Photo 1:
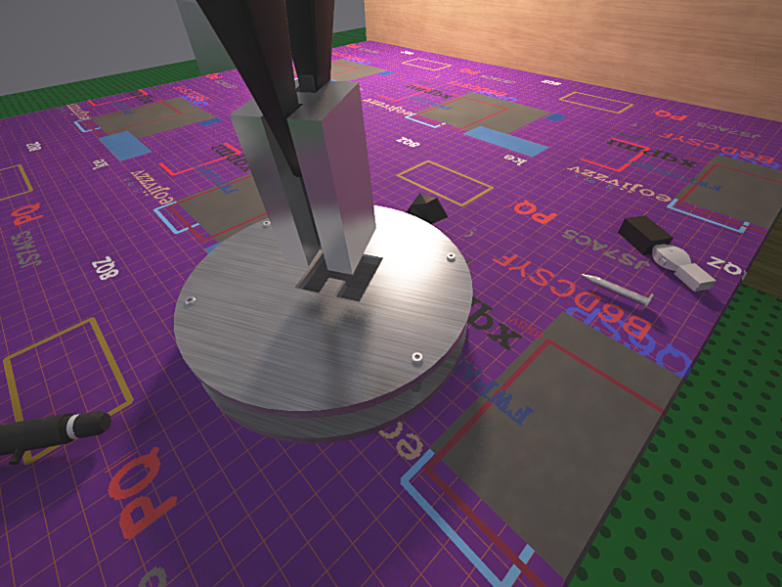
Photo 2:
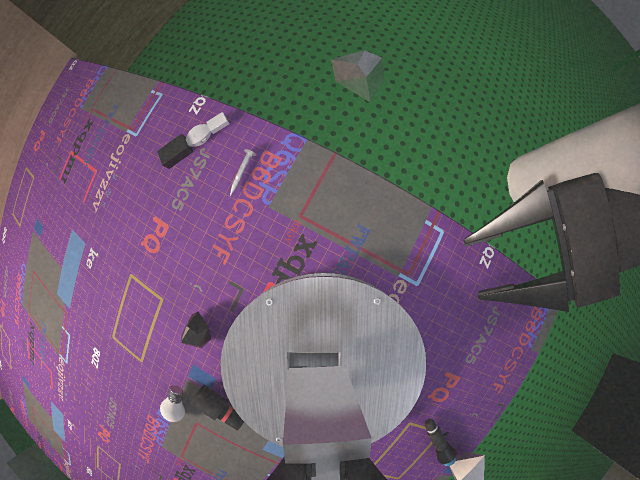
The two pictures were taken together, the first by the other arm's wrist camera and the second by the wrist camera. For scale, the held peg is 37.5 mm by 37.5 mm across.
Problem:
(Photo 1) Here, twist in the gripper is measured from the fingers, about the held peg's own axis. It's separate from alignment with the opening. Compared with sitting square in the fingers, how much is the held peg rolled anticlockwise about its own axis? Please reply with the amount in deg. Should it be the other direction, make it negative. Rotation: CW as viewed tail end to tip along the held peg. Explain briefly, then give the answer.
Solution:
Across its tip, its midline runs from [301, 239] to [365, 249]
Square in the fingers, that would run from [301, 239] to [365, 249]
So it's rolled about 0°
Final answer: 0
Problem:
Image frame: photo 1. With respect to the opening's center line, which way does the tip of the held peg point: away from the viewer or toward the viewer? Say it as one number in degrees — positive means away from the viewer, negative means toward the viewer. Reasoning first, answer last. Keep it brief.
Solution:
Tip at [332, 244]
50 mm back along its center line: [311, 157]
If it were straight, that would be at [317, 153]
The difference has a component of 2.4 px toward the viewer
At about 0.95 px/mm, that's 2.4 / 0.95 = 2.5 mm
Its tail end leans asin(2.5 / 50) = 3° that way, so its tip points away from the viewer
Final answer: 3
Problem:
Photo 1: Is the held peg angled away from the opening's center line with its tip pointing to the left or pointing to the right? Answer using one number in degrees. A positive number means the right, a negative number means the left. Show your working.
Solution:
Tip at [332, 244]
50 mm back along its center line: [311, 157]
If it were straight, that would be at [317, 153]
The difference has a component of 6.4 px to the left
At about 2.29 px/mm, that's 6.4 / 2.29 = 2.8 mm
Its tail end leans asin(2.8 / 50) = 3° that way, so its tip points to the right
Final answer: 3
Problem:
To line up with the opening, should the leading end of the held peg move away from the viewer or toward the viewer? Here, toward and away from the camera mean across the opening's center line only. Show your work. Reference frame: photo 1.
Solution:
Photo 1: tip at [332, 244], opening at [340, 272]
Photo 2: tip at [317, 390], opening at [313, 375]
Let g be the gap along the axis, d the offset away from photo 1's camera, and s the offset to the right in photo 1
s ≈ -2.0 mm
In photo 1 it looks 15.1 mm out along the axis: 0.76 g + 0.65 d = 15.1
In photo 2 it looks 3.3 mm across the axis (right is positive): -0.83 d - 0.55 s = 3.3
Solving: g = 22.1 mm, d = -2.7 mm
Final answer: away
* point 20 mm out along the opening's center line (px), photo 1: [336, 244]
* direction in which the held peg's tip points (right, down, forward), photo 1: [0.07, 0.67, 0.74]
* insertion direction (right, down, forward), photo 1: [0.02, 0.72, 0.70]
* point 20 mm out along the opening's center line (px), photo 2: [313, 388]
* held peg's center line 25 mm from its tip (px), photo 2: [320, 410]
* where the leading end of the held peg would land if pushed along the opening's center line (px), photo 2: [318, 375]
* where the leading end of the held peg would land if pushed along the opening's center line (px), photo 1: [337, 275]
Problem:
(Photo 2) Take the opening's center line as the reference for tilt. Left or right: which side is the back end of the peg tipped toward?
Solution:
Right
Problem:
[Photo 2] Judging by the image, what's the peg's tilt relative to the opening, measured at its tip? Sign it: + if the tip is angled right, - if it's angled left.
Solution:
-4°
